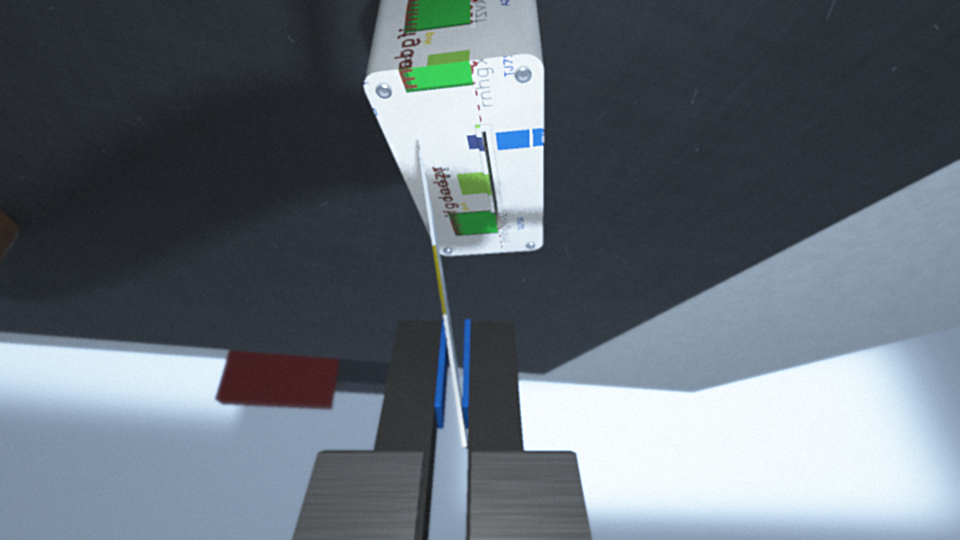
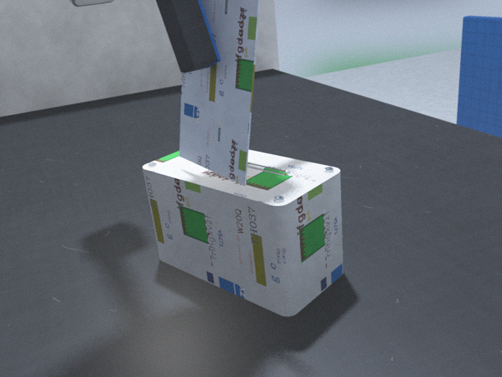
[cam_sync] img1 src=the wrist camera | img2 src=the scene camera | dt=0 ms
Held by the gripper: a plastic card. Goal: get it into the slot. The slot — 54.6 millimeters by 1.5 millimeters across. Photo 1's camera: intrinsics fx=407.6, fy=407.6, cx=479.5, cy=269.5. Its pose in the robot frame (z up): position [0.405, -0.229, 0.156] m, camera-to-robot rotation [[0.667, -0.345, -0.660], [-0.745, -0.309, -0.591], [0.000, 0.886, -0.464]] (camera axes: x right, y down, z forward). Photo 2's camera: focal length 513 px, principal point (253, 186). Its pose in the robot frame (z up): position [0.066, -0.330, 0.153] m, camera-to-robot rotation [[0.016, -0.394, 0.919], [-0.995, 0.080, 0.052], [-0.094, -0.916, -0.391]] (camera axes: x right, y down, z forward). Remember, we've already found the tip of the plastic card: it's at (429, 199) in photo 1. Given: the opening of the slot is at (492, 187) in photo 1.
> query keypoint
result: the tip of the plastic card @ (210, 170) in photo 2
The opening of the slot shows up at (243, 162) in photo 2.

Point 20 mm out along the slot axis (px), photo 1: (493, 233)
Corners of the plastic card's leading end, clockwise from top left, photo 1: (418, 152), (421, 152), (436, 233), (434, 233)
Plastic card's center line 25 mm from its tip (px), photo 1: (438, 259)
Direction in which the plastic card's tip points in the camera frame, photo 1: [-0.18, -0.90, 0.41]
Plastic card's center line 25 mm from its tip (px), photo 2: (212, 120)
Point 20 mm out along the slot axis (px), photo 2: (239, 125)
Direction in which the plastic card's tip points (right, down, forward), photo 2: [-0.08, 0.94, 0.32]
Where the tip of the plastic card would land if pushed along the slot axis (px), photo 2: (211, 177)
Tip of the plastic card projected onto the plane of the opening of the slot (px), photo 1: (429, 191)
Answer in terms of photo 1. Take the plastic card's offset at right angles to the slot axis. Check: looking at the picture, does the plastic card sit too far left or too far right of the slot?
Too far left
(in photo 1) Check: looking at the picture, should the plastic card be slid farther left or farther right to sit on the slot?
Farther right
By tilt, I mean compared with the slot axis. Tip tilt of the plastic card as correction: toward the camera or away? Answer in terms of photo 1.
As correction, the tip should be tilted 2.5° away from the camera.
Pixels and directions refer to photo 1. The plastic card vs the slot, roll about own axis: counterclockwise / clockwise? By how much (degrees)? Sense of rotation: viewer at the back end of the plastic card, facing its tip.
7.5 degrees clockwise
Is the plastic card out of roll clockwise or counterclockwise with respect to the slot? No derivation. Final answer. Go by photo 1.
Clockwise
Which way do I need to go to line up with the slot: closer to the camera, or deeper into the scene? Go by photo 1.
Closer to the camera.
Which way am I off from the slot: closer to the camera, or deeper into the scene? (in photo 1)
Deeper into the scene.
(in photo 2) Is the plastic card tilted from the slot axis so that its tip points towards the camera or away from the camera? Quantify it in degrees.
3.5 degrees towards
